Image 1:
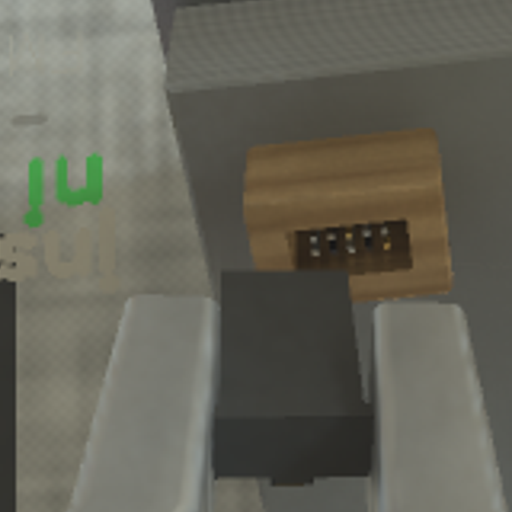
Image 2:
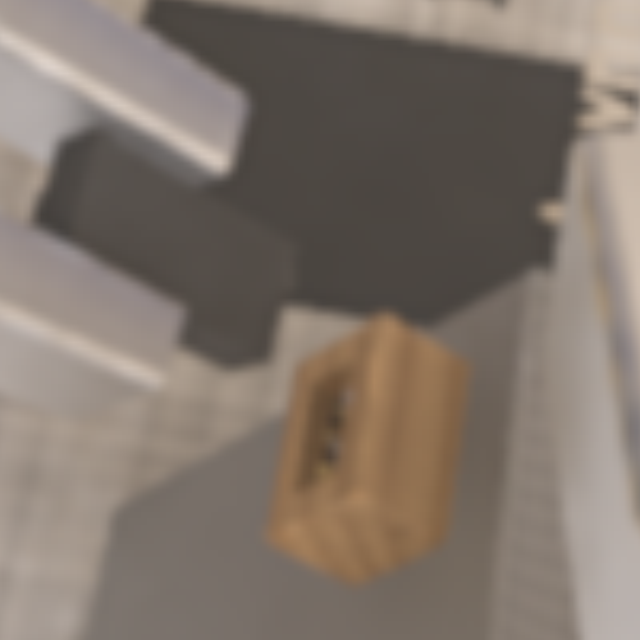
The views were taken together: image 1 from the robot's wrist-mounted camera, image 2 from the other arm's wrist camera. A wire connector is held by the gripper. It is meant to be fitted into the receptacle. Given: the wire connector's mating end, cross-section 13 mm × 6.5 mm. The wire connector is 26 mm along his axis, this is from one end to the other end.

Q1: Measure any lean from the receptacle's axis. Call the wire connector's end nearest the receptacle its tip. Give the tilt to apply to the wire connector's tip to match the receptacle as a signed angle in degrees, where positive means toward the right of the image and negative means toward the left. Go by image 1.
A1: +3.2°
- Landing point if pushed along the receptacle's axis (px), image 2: (354, 359)
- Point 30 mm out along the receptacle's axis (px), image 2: (80, 297)
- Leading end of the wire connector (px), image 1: (283, 295)
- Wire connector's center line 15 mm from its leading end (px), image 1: (288, 377)
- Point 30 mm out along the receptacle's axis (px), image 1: (353, 433)
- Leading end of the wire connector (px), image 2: (265, 310)
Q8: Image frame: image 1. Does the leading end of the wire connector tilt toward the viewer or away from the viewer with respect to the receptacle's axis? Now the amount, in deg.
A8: Away, 5.8 deg
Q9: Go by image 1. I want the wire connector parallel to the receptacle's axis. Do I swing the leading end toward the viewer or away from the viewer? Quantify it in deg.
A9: Toward, 5.8 deg
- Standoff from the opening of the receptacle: 11.4 mm
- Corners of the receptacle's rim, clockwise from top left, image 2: (312, 382), (354, 358), (335, 472), (293, 495)
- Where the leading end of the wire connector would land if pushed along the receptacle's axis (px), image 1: (286, 231)
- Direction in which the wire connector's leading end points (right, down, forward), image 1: [-0.12, -0.56, 0.82]
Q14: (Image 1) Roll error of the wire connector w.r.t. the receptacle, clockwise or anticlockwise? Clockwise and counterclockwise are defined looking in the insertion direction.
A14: Clockwise
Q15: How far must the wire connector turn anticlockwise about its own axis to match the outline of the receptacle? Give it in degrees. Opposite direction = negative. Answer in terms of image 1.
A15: +10.0
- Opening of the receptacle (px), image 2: (323, 426)
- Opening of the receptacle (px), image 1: (350, 250)
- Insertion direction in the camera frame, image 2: [0.77, 0.45, 0.46]
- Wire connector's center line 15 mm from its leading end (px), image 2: (150, 247)
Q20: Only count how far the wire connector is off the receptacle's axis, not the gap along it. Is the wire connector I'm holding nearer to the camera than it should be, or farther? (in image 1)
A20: It's nearer than it should be.
